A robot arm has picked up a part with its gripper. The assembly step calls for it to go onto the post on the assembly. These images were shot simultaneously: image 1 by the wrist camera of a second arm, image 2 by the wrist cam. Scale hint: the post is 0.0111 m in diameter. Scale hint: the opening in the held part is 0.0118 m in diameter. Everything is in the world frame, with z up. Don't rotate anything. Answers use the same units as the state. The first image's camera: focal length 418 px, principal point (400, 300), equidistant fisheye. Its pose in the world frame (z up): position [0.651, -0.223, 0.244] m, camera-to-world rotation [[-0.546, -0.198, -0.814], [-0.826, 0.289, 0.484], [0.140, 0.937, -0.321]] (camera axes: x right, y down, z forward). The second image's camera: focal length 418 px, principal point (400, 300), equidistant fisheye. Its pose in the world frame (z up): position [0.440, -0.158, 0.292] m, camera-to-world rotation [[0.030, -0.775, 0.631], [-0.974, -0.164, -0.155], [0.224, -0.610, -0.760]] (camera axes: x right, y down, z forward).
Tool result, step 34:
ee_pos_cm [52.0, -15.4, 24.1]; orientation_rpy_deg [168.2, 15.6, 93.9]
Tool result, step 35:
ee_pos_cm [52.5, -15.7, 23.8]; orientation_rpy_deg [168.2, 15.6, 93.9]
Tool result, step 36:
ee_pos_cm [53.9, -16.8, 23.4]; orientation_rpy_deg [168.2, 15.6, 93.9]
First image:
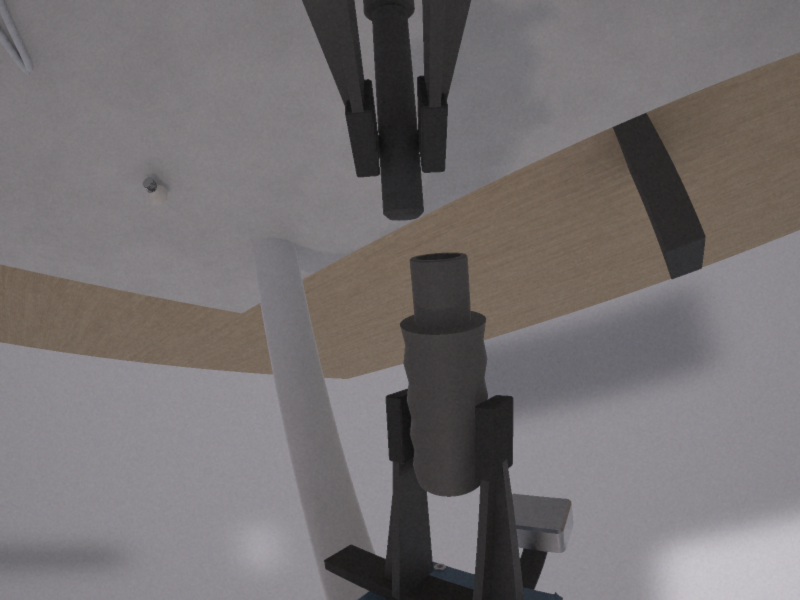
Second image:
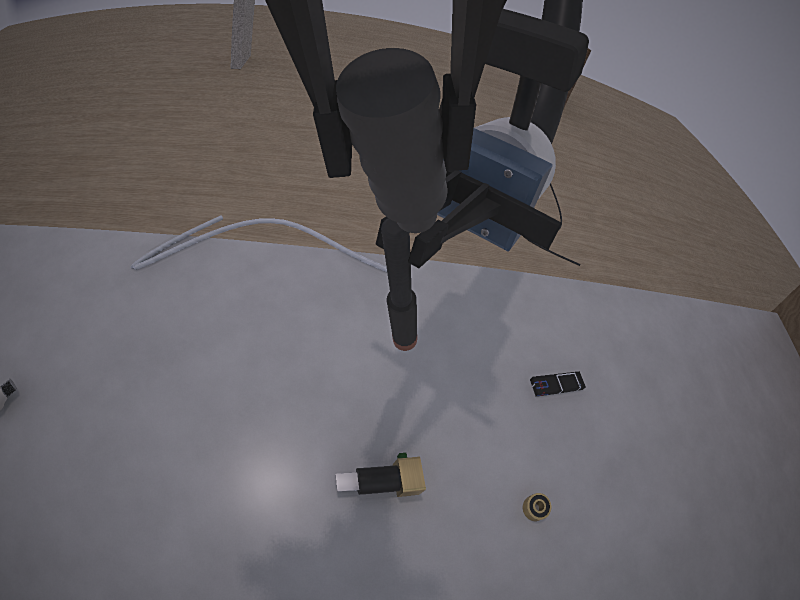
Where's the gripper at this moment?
[53.9, -16.8, 23.4]

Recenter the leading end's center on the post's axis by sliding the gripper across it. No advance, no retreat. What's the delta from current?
[0.3, 0.8, -0.1]

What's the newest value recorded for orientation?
[168.2, 15.6, 93.9]
